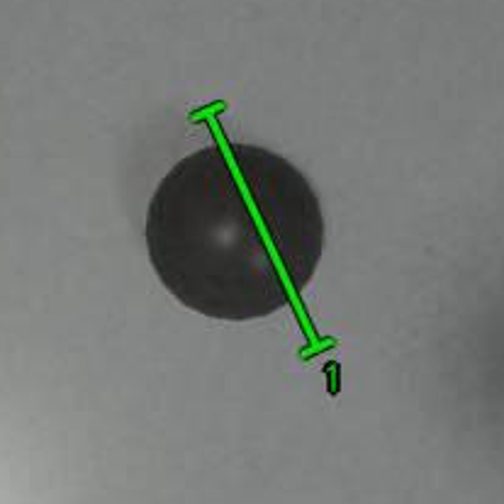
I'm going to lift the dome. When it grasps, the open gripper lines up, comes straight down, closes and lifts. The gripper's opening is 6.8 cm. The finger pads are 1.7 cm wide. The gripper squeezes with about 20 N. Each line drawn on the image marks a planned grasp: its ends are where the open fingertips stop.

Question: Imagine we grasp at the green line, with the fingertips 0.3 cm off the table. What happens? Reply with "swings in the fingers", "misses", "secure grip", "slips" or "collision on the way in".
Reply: secure grip
